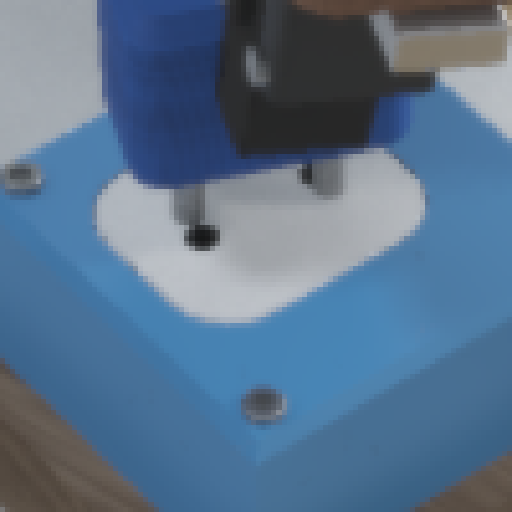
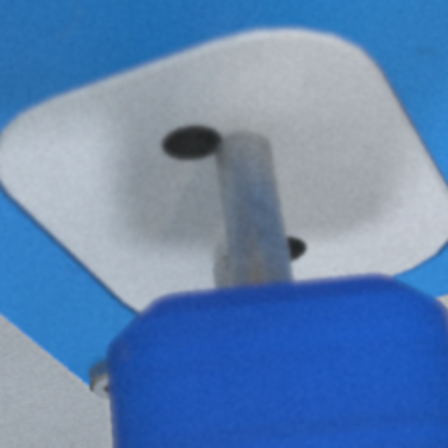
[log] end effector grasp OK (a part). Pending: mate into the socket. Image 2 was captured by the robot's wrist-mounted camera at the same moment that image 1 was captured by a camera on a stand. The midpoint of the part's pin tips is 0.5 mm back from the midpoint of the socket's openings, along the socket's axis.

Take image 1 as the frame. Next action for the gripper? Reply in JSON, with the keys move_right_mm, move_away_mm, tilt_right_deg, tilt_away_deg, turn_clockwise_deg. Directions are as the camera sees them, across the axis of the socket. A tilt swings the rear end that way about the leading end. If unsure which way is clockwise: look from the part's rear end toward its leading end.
{"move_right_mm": 0.1, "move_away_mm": 0.0, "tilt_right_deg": 2, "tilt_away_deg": 1, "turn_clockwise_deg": -24}
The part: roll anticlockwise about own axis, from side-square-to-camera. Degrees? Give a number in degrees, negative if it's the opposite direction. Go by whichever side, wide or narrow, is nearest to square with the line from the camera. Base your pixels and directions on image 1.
13.3
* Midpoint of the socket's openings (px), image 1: (260, 205)
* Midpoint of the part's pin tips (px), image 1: (259, 203)
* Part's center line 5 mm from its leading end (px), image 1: (258, 176)
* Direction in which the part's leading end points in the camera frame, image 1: [-0.02, 0.63, 0.77]
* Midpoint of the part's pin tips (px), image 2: (238, 206)
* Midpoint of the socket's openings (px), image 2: (238, 200)
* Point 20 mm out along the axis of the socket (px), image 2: (269, 428)
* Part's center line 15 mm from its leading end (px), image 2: (264, 376)
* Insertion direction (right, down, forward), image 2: [-0.09, -0.75, 0.66]
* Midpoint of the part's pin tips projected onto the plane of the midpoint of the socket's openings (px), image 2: (238, 200)
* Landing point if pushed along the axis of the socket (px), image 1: (259, 205)
